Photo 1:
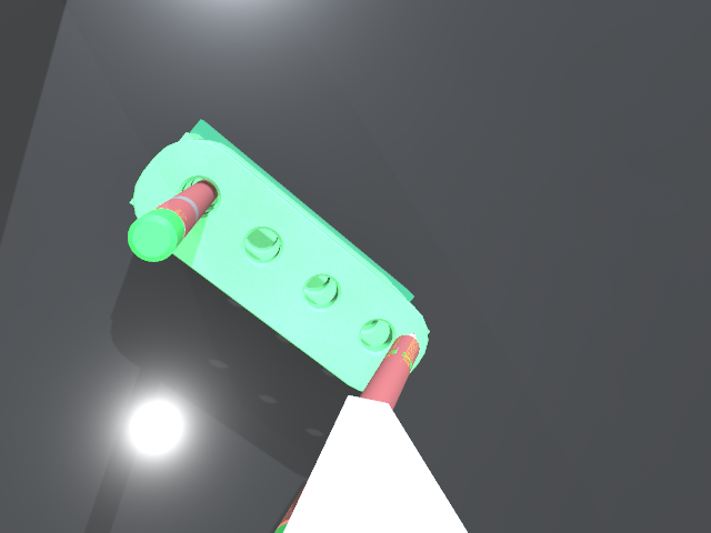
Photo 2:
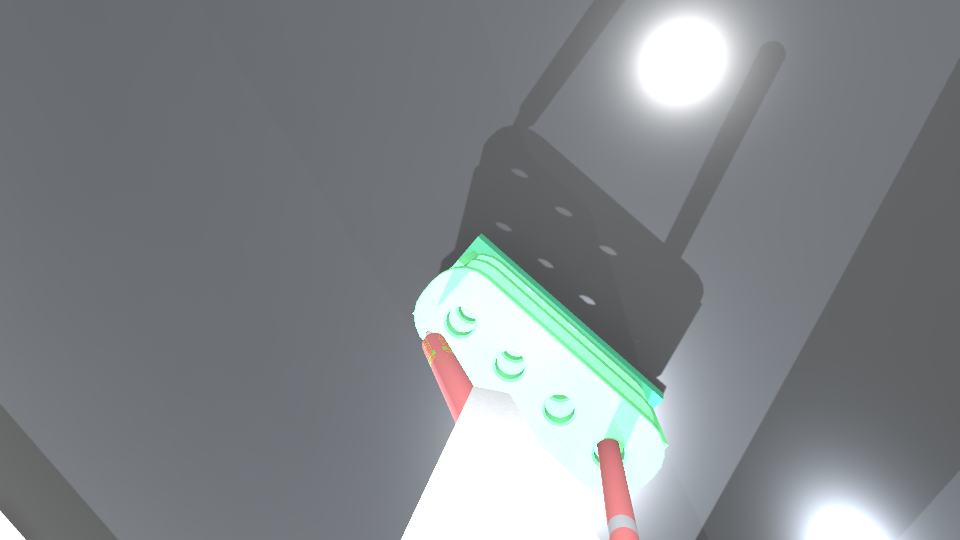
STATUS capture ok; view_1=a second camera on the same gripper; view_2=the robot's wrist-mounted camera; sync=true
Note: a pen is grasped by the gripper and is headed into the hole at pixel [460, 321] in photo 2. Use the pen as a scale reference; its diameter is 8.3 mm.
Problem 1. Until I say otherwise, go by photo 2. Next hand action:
Tilt the pen's back end 23 degrees to the left and 2 degrees toward the top of the picture, pivoting on its leading end. Move the pen 11 mm to the right and 3 mm toward the top of the picture. Then push it straight in.
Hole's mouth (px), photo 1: [377, 336]
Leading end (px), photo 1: [413, 334]
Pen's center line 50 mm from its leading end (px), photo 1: [384, 388]
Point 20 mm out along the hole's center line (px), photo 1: [389, 357]
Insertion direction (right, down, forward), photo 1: [-0.16, -0.20, 0.97]
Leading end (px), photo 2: [427, 331]
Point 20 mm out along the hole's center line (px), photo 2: [449, 335]
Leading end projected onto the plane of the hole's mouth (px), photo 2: [431, 327]
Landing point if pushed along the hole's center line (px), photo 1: [408, 328]
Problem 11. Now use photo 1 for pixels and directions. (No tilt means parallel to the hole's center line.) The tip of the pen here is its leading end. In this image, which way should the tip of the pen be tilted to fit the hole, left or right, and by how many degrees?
Left, 23 degrees
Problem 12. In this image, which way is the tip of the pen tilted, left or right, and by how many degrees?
Right, 23 degrees
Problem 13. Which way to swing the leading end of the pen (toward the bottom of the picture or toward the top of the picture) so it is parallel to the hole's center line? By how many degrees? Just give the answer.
Up, 2 degrees
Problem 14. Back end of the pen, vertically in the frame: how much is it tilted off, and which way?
2°, up
